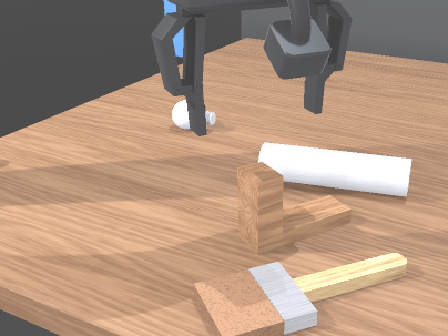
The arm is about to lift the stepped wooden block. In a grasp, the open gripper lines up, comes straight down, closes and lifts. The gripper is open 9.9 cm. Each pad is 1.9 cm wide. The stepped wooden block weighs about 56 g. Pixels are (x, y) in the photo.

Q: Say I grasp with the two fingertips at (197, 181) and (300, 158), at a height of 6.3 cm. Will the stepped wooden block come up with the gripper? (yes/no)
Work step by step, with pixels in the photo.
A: Way in: clear.
The fingers overlap it by 0.6 cm from their tips.
Width at the pads: 2.4 cm
Once gripped, the pads press on it head-on.
Weight: about 56 g
Center of mass: (279, 212), 2.4 cm horizontally from the middle of where it's gripped
The pads can hold that.
Answer: yes
